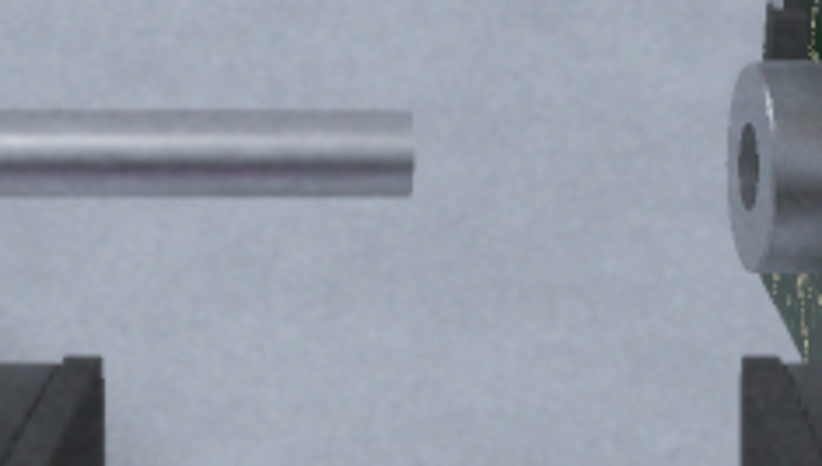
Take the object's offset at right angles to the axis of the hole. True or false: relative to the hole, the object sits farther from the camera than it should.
True
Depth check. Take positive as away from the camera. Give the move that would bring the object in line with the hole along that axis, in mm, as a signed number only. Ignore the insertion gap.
-3.6
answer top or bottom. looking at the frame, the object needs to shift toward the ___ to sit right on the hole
bottom
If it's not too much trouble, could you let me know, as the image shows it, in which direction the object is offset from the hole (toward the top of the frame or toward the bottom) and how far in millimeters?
Toward the top of the frame, 1.5 mm
